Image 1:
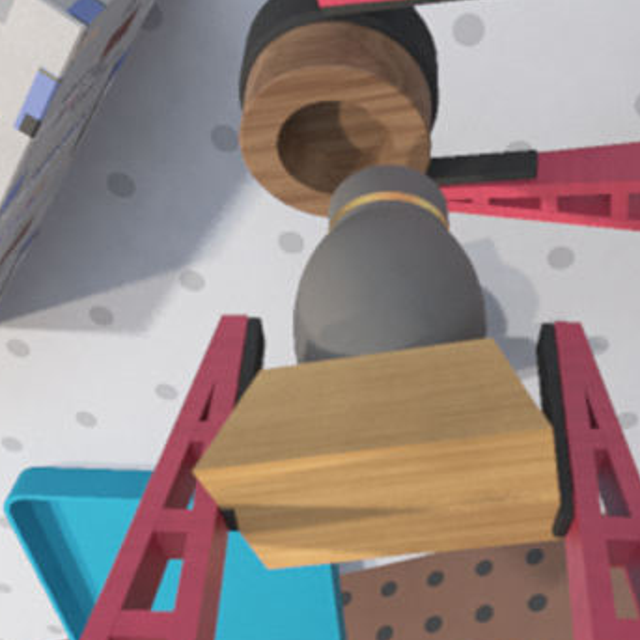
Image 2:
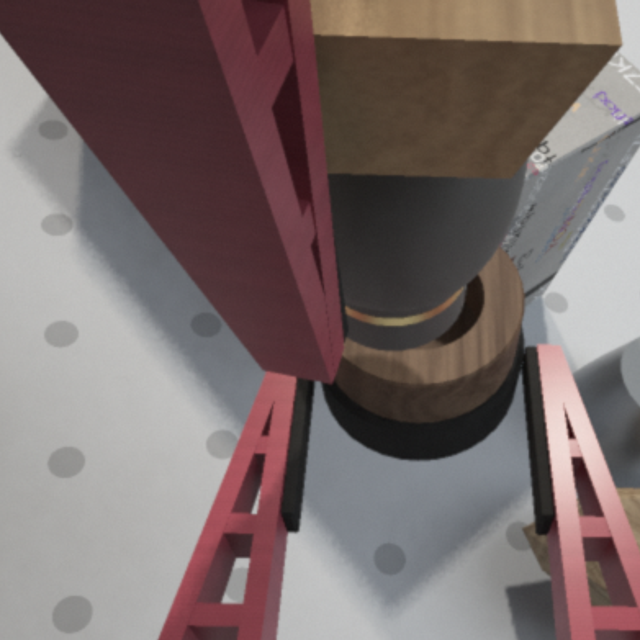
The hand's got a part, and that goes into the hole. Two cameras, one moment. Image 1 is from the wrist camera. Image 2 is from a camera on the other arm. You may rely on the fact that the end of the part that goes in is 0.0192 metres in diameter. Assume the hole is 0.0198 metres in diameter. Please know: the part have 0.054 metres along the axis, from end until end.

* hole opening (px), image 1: (335, 150)
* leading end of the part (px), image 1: (388, 210)
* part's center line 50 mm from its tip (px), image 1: (391, 479)
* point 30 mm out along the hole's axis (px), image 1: (325, 285)
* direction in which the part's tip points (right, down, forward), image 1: [-0.02, -0.81, 0.59]
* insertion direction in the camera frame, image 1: [0.00, -0.82, 0.57]
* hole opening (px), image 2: (419, 294)
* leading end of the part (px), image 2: (392, 291)
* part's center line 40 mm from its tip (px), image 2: (391, 19)
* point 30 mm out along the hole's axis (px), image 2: (420, 141)
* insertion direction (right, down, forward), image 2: [0.00, 0.47, 0.88]
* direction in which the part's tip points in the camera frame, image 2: [-0.03, 0.45, 0.89]
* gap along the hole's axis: 12.2 mm
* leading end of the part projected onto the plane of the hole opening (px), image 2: (394, 341)
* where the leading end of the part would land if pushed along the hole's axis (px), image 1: (389, 159)
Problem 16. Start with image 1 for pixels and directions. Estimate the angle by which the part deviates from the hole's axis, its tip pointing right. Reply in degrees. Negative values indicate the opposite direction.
-1
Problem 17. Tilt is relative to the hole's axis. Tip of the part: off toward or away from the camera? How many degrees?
Away, 2°
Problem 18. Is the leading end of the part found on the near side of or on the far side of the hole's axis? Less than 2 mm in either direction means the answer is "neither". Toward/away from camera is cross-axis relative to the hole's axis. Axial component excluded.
neither
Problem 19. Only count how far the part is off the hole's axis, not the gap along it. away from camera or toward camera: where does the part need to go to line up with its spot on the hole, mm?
toward camera, 1.1 mm
